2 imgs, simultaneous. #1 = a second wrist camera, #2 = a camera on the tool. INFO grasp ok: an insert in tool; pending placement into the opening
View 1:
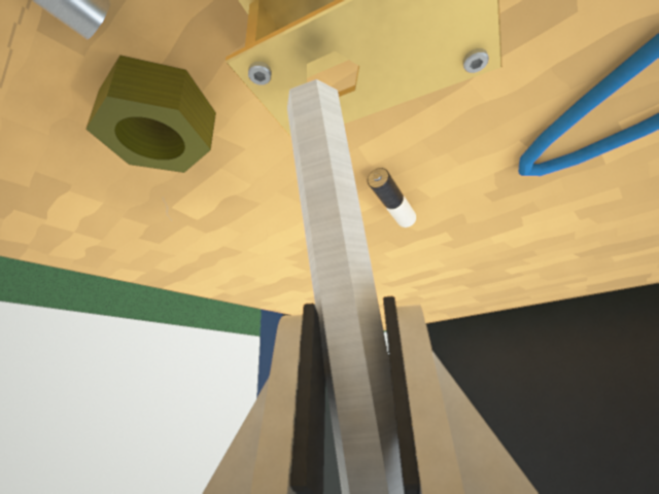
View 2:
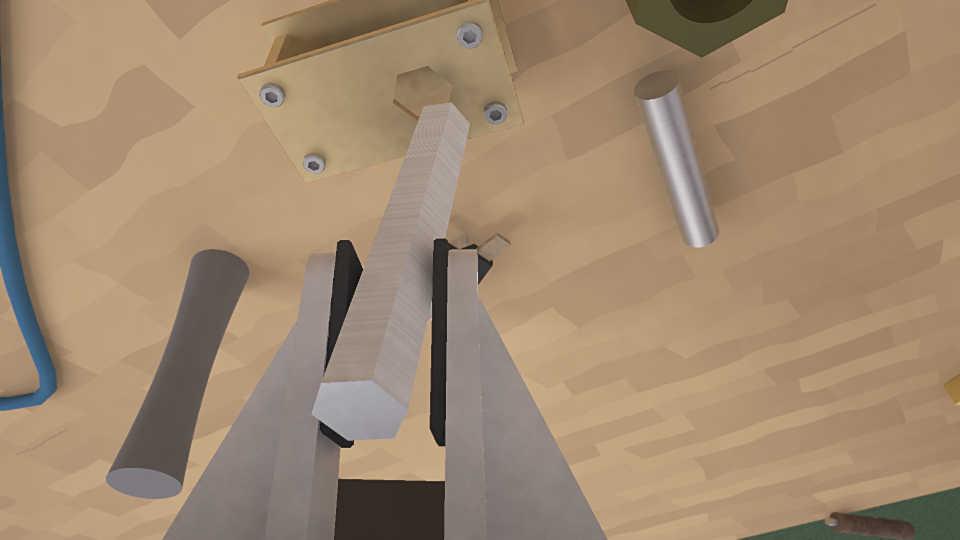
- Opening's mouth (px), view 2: [422, 94]
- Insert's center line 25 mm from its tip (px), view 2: [425, 187]
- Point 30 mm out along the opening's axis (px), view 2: [416, 180]
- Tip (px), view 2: [442, 127]
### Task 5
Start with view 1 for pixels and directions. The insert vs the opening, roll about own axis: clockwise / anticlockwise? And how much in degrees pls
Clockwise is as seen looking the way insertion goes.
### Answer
7.1° clockwise
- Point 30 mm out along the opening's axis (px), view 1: [336, 185]
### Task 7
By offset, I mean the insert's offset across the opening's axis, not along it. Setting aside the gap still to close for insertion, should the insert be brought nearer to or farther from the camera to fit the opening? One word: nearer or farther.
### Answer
farther
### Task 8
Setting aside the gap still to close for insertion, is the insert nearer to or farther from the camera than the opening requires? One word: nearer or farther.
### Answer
nearer
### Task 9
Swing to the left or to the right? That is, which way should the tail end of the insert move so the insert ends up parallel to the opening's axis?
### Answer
Left
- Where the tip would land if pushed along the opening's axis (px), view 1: [311, 71]
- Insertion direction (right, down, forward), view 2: [-0.03, -0.73, 0.69]
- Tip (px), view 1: [311, 99]
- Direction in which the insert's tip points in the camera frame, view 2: [0.08, -0.61, 0.79]
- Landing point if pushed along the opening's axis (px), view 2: [443, 104]
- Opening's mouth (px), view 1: [332, 77]
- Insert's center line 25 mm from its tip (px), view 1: [329, 203]
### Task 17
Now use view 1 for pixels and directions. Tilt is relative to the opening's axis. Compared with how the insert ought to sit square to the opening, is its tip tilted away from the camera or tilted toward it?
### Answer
Toward it
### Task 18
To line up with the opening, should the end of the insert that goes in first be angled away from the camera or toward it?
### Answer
away
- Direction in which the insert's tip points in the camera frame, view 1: [-0.15, -0.95, 0.29]
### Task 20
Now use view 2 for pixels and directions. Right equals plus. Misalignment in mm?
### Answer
4.6 mm
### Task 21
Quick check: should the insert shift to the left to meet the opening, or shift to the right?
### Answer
It should shift to the left.
